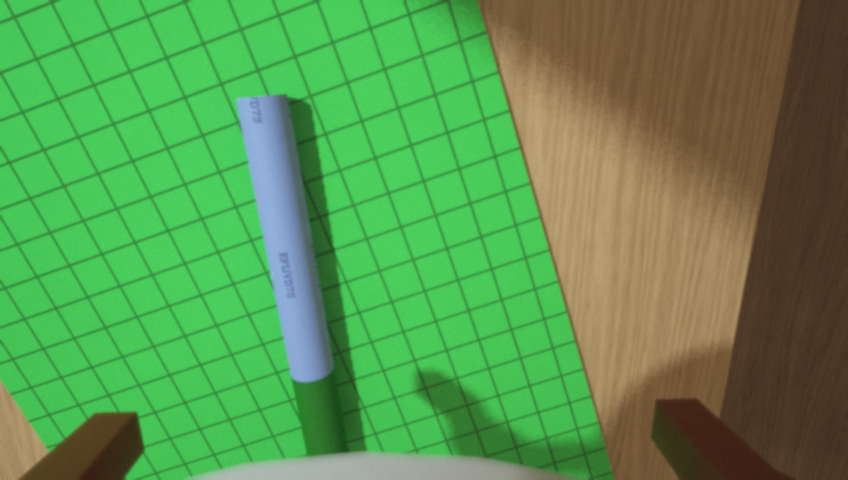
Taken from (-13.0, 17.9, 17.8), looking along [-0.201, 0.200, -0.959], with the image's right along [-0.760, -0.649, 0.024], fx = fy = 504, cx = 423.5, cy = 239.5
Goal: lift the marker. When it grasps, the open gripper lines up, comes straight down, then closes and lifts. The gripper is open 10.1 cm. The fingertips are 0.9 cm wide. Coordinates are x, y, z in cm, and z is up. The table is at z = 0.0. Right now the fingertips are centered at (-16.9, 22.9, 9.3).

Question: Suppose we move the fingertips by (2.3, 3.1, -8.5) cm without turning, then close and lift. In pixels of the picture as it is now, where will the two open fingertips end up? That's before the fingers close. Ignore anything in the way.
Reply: (162, 301) and (441, 296)

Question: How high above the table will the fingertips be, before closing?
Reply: 0.8 cm

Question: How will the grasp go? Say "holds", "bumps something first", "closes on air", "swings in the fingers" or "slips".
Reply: holds

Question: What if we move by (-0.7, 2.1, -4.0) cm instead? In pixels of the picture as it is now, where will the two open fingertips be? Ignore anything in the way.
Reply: (196, 403) and (551, 394)

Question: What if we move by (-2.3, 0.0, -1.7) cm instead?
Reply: (261, 437) and (683, 427)

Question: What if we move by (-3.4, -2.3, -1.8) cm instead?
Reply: (359, 397) and (785, 387)

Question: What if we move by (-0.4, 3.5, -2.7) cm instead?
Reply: (135, 462) and (519, 452)
